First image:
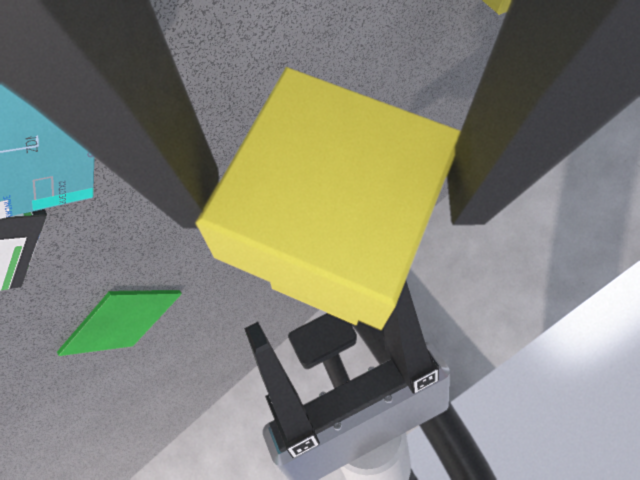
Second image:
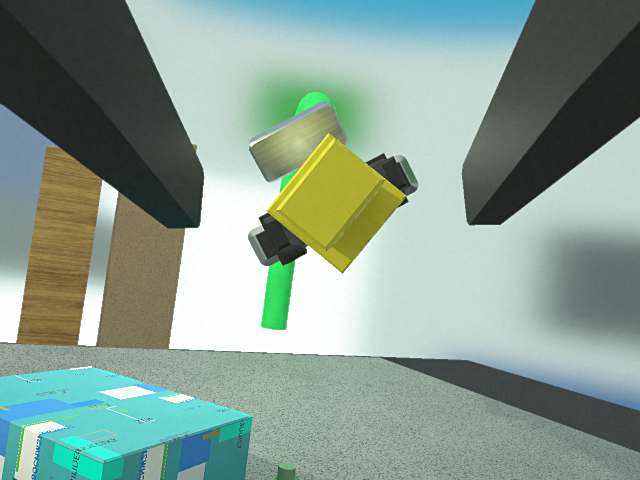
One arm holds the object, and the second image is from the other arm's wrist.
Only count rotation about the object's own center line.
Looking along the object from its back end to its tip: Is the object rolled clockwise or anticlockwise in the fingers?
Clockwise

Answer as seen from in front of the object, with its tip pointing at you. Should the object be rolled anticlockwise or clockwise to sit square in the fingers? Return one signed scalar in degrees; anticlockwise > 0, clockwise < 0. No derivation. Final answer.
-24

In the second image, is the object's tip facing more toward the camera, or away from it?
Toward

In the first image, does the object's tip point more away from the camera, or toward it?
Away

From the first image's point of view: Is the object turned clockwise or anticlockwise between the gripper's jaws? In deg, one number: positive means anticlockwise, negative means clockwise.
-24
